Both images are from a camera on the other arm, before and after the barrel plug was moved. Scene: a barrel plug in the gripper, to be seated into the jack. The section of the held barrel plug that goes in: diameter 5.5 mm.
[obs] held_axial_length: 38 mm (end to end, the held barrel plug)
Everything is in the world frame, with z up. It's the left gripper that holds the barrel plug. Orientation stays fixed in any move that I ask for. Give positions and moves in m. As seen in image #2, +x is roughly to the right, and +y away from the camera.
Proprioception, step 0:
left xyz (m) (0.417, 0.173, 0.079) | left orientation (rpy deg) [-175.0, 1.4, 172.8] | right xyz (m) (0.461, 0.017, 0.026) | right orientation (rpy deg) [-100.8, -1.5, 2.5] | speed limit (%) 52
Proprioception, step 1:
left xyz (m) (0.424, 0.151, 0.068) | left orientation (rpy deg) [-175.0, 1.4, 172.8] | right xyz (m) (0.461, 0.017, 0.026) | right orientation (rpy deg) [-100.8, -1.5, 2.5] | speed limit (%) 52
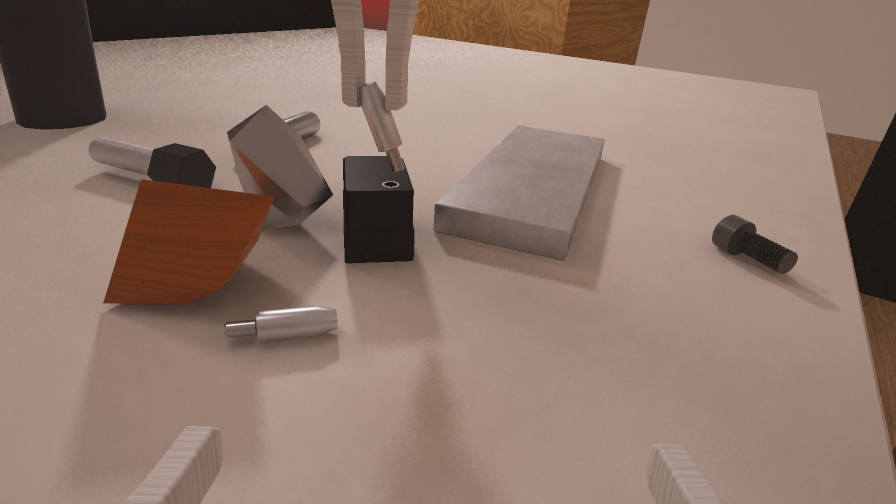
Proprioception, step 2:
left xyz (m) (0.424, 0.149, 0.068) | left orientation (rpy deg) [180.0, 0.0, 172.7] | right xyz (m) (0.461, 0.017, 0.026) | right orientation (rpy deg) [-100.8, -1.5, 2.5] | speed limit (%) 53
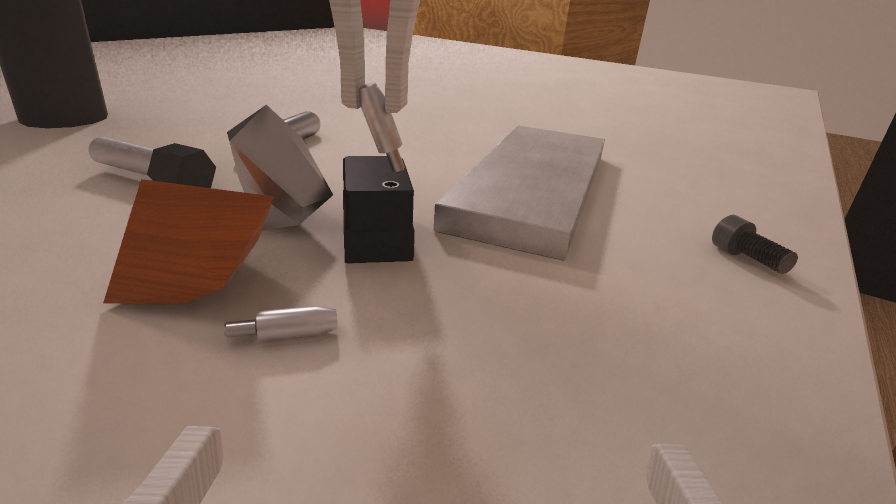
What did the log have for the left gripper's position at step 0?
(0.417, 0.173, 0.079)

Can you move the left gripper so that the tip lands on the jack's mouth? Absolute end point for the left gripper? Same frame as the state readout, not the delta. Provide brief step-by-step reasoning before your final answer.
Now at (0.424, 0.149, 0.068)
Move by (-0.004, 0.000, -0.007)
x: 0.424 - 0.004 = 0.420
y: 0.149 + 0.000 = 0.149
z: 0.068 - 0.007 = 0.061
Answer: (0.420, 0.149, 0.061)

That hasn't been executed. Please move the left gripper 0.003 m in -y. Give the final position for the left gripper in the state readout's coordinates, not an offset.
(0.424, 0.146, 0.068)
